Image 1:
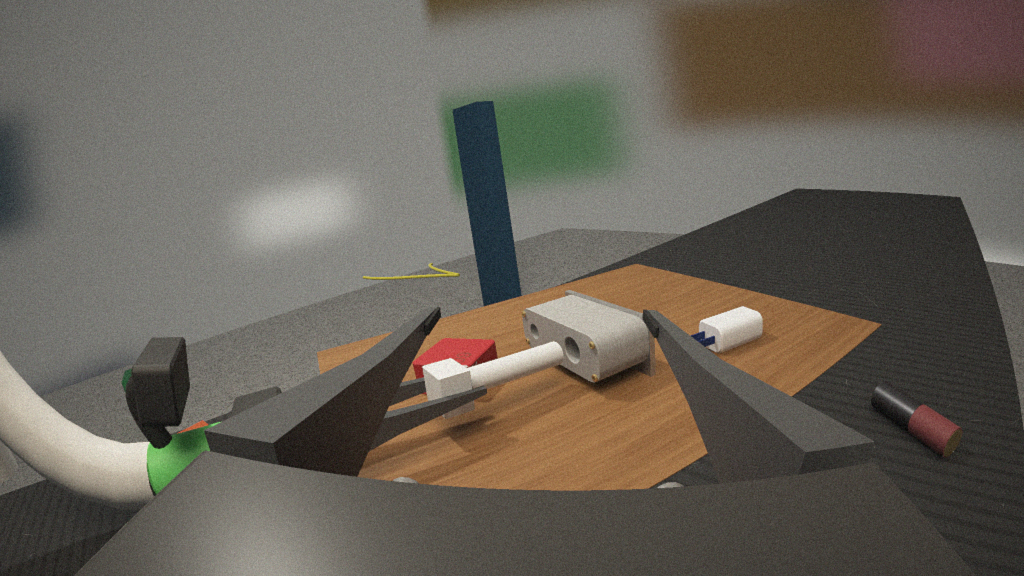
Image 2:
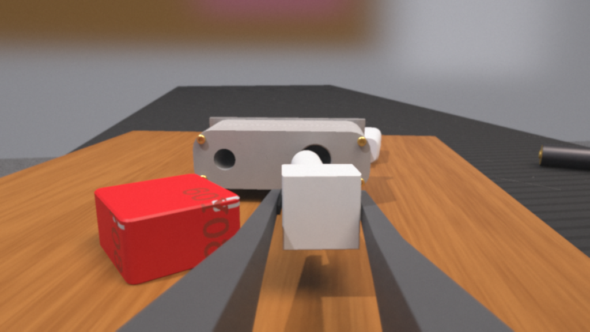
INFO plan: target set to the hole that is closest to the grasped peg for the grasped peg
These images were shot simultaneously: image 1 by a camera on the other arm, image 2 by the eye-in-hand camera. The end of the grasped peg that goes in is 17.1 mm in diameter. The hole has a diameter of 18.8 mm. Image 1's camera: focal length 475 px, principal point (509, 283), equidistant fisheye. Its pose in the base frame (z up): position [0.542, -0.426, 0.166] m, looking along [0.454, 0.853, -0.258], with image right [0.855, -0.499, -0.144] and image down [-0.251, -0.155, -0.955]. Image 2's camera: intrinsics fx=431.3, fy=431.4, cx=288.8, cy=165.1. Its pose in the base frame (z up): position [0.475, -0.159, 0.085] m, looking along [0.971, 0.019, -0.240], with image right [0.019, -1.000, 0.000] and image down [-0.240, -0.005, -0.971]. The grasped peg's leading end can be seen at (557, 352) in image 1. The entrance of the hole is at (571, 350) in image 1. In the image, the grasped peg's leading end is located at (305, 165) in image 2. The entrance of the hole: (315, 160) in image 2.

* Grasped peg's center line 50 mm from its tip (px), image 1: (497, 372)
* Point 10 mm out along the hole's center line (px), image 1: (560, 354)
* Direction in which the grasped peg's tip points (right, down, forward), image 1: [0.84, -0.19, 0.50]
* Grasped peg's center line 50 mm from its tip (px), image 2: (312, 184)
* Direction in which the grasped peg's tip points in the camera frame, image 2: [-0.02, -0.17, 0.99]
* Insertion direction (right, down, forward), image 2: [0.07, -0.24, 0.97]
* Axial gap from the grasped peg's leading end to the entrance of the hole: 9 mm
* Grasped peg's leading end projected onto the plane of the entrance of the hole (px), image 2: (306, 161)
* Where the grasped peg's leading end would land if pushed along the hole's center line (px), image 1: (568, 348)
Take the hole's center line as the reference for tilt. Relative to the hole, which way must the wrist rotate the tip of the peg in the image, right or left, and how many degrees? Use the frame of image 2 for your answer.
Right, 5 degrees
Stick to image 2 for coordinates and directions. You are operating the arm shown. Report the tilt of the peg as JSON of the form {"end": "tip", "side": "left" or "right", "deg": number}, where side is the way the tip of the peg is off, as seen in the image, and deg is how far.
{"end": "tip", "side": "left", "deg": 5}
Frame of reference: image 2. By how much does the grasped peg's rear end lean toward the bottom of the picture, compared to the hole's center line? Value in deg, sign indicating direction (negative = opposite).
-4
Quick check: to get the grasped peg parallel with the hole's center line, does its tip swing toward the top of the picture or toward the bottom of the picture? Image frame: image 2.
Up
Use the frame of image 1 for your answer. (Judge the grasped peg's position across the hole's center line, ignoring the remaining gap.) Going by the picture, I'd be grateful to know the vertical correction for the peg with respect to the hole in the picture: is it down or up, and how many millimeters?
Down, 2 mm
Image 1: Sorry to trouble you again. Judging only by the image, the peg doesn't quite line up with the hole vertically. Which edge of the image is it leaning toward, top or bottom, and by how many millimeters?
Top, 2 mm
